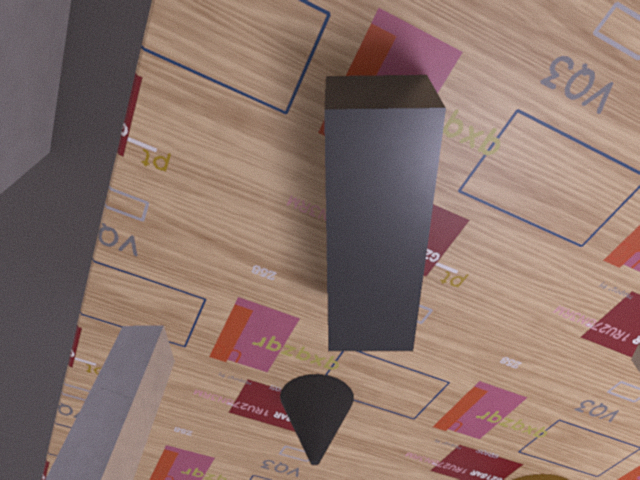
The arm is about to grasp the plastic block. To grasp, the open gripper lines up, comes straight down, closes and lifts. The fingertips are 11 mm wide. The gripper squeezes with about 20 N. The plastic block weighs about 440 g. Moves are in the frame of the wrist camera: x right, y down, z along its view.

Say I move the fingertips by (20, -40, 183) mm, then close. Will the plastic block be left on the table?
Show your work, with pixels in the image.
Open fingertips: (297, 210) and (466, 208)
Their height above the table: 22 mm
Way in: clear.
The fingers overlap it by 32 mm from their tips.
Width at the pads: 56 mm
Once gripped, the pads press on it head-on.
Weight: about 440 g
Center of mass: (373, 225), 8 mm horizontally from the middle of where it's gripped
The pads can hold that.
Answer: No.
